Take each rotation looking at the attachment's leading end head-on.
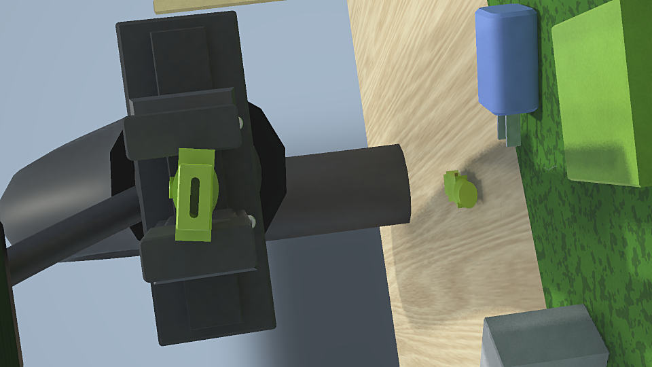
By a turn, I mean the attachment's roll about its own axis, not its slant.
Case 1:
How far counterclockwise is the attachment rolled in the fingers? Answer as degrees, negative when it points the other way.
-10
